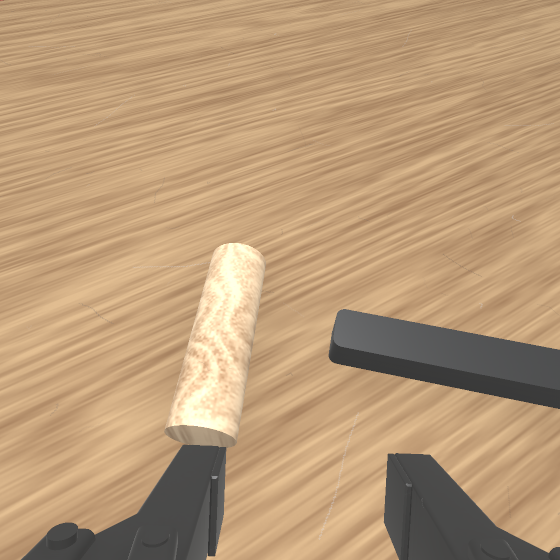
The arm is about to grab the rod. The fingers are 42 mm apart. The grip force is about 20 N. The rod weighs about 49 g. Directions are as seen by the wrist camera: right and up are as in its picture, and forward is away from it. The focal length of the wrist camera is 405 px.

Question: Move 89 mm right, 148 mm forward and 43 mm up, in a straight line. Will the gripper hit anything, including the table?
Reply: Yes

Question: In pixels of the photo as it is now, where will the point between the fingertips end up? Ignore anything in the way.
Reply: [432, 296]
